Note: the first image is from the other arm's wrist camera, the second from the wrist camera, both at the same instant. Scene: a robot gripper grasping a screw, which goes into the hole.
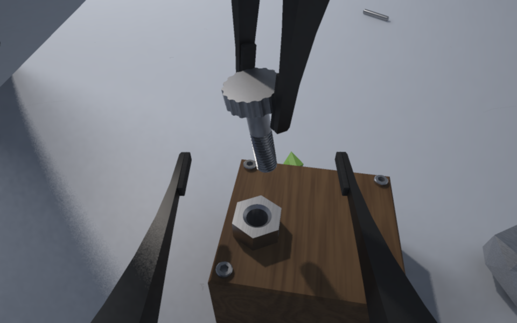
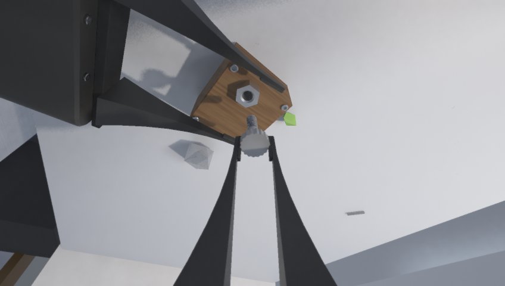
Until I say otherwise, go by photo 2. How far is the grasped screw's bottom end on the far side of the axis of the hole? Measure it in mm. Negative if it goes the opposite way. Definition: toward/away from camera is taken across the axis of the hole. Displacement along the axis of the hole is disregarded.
+6.1

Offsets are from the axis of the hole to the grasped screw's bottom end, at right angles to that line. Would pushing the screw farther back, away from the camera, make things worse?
Yes

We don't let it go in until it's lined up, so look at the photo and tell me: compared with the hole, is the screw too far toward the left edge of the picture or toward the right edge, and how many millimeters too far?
Toward the right edge, 3.9 mm

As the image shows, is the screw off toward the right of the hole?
Yes

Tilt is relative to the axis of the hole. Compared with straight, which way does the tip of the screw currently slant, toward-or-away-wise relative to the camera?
Away from the camera

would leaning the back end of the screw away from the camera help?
yes

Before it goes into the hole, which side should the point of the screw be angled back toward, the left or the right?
It should be angled back toward the right.

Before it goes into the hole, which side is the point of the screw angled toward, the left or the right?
It's angled toward the left.
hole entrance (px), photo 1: [257, 215]
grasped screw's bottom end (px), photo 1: [267, 165]
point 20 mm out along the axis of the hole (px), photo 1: [257, 184]
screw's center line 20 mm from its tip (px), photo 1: [259, 125]
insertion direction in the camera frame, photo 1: [-0.01, 0.70, 0.71]
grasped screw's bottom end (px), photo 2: [251, 119]
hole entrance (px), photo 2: [247, 96]
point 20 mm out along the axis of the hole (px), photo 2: [246, 109]
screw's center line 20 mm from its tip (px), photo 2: [253, 132]
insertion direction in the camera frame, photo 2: [0.01, -0.68, 0.73]
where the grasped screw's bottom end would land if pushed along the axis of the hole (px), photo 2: [251, 103]
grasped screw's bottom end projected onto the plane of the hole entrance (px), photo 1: [265, 203]

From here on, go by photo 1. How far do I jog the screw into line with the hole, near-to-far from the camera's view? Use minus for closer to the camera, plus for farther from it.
-6.4 mm
